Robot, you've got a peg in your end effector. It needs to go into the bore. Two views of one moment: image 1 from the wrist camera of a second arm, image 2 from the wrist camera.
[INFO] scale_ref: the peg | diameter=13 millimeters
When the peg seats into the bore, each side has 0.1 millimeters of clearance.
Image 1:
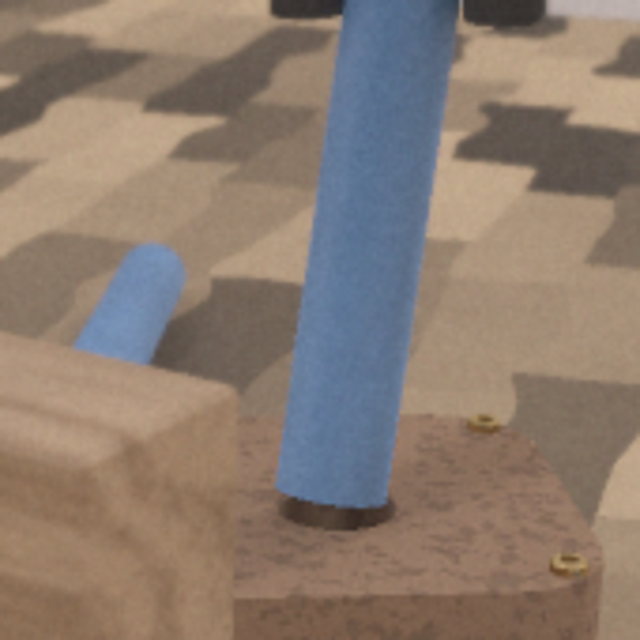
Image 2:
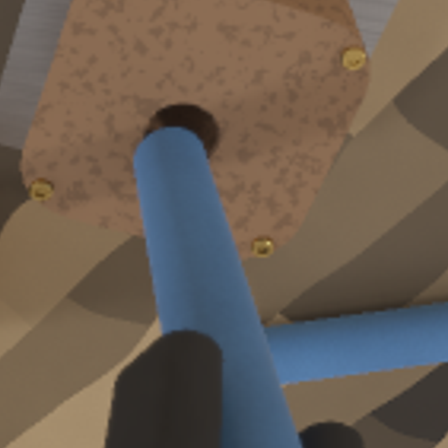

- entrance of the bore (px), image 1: (335, 506)
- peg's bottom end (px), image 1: (330, 493)
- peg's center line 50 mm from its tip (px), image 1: (393, 60)
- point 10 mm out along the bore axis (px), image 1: (339, 427)
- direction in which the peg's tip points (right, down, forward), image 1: [-0.14, 0.98, 0.16]
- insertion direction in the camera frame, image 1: [-0.03, 0.94, 0.34]
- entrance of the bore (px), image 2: (182, 135)
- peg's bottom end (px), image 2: (169, 159)
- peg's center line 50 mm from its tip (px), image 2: (223, 380)
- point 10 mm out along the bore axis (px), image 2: (180, 172)
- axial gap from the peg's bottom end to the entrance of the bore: 3.1 mm
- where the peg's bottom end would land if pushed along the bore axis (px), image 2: (170, 148)
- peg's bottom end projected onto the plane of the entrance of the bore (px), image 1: (329, 518)

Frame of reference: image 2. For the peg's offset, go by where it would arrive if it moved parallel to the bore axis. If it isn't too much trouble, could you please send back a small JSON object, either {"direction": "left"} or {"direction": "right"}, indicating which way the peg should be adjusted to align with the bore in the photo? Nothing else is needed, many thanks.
{"direction": "right"}

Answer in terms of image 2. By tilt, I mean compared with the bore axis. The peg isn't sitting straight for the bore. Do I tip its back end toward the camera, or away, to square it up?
Away

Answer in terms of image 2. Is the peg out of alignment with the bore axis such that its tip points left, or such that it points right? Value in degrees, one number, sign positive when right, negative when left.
-9.7

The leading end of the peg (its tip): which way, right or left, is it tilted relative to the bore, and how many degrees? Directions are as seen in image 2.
Left, 9.7°

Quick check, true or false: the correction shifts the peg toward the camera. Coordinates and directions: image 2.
True

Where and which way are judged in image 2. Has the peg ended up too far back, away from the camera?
Yes
